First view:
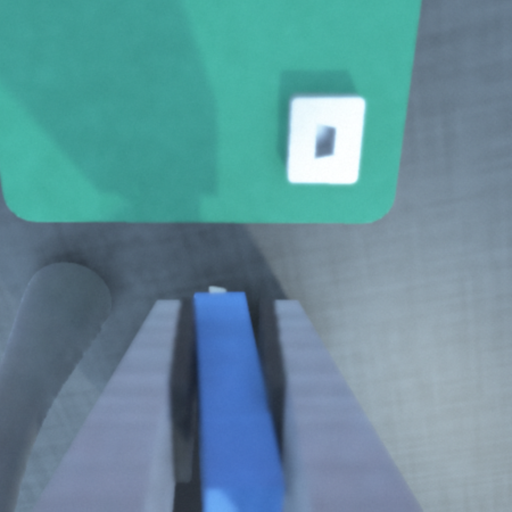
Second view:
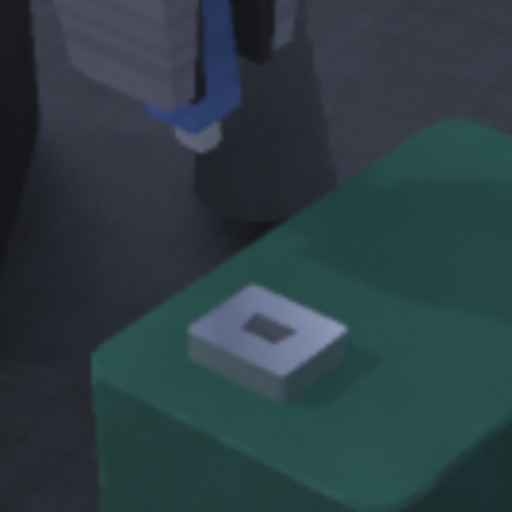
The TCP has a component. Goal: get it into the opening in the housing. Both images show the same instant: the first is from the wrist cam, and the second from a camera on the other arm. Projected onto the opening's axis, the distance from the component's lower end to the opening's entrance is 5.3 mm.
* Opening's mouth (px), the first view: x=325, y=141
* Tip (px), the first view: x=216, y=296
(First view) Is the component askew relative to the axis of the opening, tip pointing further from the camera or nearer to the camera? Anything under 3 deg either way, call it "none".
none
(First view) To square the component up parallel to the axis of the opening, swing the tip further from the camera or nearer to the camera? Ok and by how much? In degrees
1.1 deg further
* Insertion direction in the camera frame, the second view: [-0.03, 0.87, 0.49]
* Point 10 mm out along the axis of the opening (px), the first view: x=336, y=163
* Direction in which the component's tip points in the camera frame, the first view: [-0.09, -0.41, 0.91]
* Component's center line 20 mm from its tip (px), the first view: x=227, y=382
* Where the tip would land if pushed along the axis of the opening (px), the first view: x=217, y=279
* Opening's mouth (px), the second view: x=267, y=329
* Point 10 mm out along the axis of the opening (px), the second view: x=265, y=249
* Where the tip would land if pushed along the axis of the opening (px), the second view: x=199, y=183
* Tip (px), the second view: x=197, y=144
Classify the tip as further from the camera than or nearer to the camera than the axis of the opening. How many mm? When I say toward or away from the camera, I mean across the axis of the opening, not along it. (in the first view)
22 mm further
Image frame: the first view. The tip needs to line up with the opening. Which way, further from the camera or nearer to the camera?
Nearer
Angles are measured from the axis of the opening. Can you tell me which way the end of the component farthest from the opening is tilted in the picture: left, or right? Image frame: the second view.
Left
